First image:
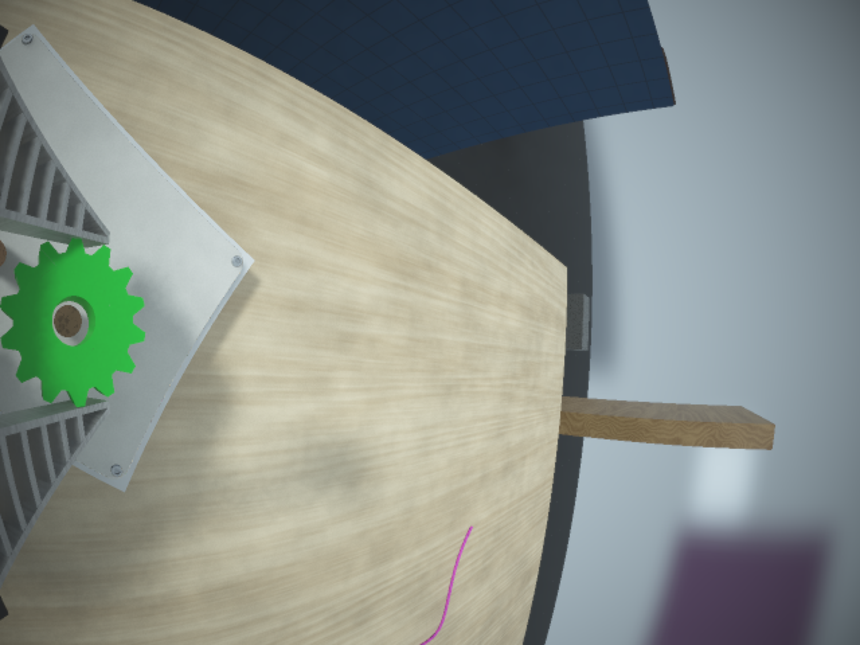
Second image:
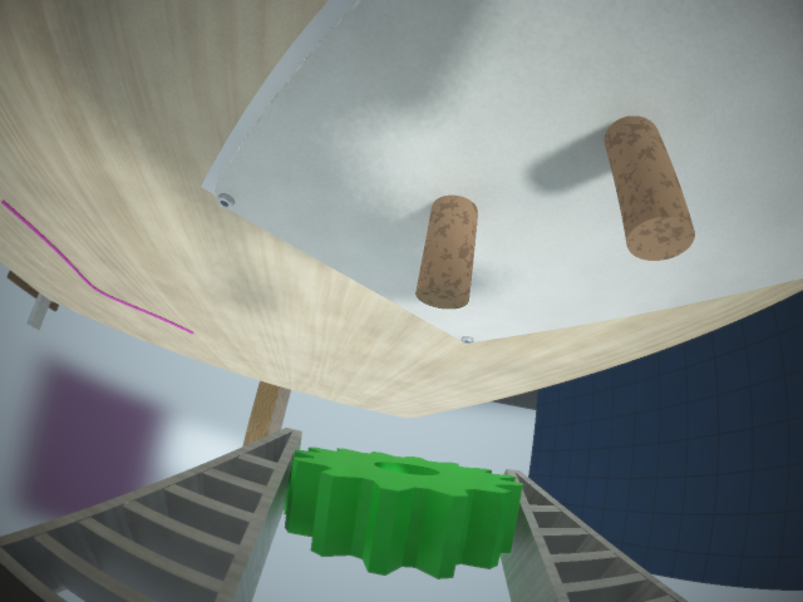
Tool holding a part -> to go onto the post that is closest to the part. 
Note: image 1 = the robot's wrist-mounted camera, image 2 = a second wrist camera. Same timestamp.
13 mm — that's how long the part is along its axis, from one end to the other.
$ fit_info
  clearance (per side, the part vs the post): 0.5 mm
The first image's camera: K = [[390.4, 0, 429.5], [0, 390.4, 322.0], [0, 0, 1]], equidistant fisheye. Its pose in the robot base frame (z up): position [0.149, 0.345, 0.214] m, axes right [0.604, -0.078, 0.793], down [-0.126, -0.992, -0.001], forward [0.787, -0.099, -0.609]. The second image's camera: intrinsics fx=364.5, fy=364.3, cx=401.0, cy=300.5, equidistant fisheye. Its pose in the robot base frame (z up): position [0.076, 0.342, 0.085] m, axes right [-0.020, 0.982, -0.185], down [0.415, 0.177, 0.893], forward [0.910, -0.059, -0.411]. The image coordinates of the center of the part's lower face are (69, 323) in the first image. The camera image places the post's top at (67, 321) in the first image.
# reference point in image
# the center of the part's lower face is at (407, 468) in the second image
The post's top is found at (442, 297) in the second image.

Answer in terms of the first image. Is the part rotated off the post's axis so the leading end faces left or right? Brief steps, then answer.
Leading end at (69, 323)
10 mm back along its center line: (72, 321)
If it were straight, that would be at (69, 323)
The difference has a component of 3.8 px right
At about 3.33 px/mm, that's 3.8 / 3.33 = 1.1 mm
Its rear end leans asin(1.1 / 10) = 6° that way, so its leading end points left
Answer: left

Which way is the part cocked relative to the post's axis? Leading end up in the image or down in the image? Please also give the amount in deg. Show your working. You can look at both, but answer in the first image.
Leading end at (69, 323)
10 mm back along its center line: (72, 321)
If it were straight, that would be at (69, 323)
The difference has a component of 2.3 px up in the image
At about 3.86 px/mm, that's 2.3 / 3.86 = 0.6 mm
Its rear end leans asin(0.6 / 10) = 3° that way, so its leading end points down in the image
Answer: 3° down

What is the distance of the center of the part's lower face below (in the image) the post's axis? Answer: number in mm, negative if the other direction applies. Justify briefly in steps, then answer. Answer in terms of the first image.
Leading end at (69, 323), post at (67, 321)
Gap along the axis ≈ 36.4 mm
Pushed straight on, it lands at (70, 323)
Its miss has a component of 2.5 px down in the image
Scale that way ≈ 2.77 px/mm
Offset = 2.5 / 2.77 = 0.9 mm
Answer: 0.9

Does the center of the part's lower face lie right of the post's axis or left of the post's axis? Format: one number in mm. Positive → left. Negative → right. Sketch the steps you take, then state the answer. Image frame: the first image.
Leading end at (69, 323), post at (67, 321)
Gap along the axis ≈ 36.4 mm
Pushed straight on, it lands at (70, 323)
Its miss has a component of 2.2 px right
Scale that way ≈ 2.39 px/mm
Offset = 2.2 / 2.39 = 0.9 mm
Answer: -0.9
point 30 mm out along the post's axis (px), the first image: (66, 320)
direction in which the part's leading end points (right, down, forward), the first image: [-0.86, 0.06, 0.51]
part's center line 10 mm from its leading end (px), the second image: (399, 516)
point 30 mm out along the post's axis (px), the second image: (418, 437)
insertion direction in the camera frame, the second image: [0.19, -0.89, 0.41]
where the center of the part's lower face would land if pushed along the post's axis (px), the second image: (437, 298)

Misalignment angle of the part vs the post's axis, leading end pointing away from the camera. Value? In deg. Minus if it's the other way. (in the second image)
-7

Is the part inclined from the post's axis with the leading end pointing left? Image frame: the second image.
yes

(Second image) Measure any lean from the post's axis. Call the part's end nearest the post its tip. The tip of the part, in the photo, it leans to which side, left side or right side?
left
